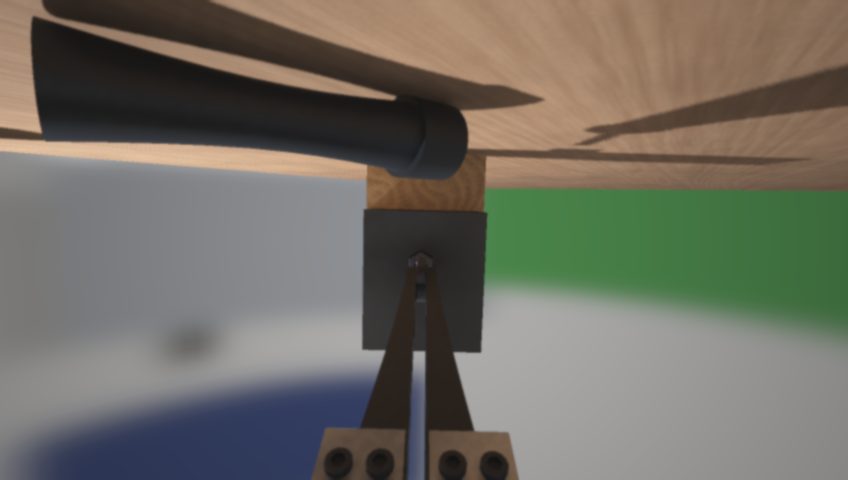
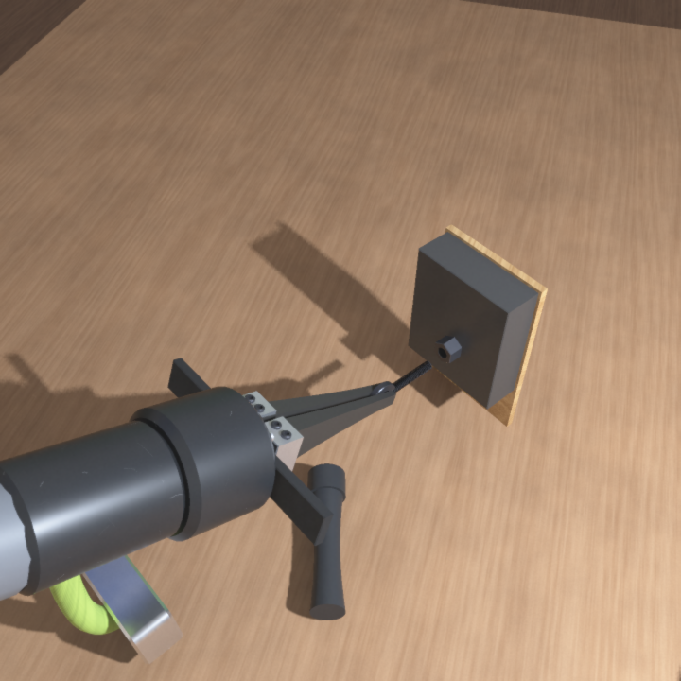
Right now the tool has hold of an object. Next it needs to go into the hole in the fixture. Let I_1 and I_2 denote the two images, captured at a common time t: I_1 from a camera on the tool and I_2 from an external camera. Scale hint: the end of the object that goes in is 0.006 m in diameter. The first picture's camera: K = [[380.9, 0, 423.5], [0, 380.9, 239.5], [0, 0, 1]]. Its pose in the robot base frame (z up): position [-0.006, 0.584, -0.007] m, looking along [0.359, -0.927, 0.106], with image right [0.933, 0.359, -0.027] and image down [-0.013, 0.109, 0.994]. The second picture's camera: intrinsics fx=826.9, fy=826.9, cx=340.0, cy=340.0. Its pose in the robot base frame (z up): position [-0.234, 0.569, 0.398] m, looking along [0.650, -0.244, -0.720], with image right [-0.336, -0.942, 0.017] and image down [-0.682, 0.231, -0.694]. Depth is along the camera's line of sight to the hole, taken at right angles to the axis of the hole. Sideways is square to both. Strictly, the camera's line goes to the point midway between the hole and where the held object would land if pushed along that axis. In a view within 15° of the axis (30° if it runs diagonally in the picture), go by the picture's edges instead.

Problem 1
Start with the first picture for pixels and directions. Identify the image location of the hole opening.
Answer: (420, 266)

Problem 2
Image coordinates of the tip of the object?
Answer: (421, 263)

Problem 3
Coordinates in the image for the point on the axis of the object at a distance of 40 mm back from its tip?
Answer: (421, 279)

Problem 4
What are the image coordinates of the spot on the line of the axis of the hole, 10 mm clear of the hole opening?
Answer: (420, 269)

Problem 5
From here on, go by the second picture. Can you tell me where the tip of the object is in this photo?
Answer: (428, 364)

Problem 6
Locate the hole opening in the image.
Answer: (442, 353)

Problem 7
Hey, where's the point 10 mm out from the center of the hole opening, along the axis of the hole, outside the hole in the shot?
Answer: (430, 360)

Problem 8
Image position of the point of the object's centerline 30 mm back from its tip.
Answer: (392, 388)

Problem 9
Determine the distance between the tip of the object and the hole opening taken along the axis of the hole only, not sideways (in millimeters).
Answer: 11 mm

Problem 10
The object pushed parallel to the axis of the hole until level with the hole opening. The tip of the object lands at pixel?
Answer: (441, 356)

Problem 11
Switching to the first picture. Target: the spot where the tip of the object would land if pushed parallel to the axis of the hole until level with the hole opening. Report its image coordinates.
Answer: (421, 260)

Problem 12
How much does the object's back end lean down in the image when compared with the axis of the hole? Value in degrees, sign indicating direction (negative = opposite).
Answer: 0

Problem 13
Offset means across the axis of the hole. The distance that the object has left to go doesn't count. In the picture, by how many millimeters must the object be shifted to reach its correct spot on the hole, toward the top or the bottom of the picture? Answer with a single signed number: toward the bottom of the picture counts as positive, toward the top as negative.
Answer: +3 mm

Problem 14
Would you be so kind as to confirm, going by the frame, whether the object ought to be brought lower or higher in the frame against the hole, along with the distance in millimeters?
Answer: Lower, 3 mm
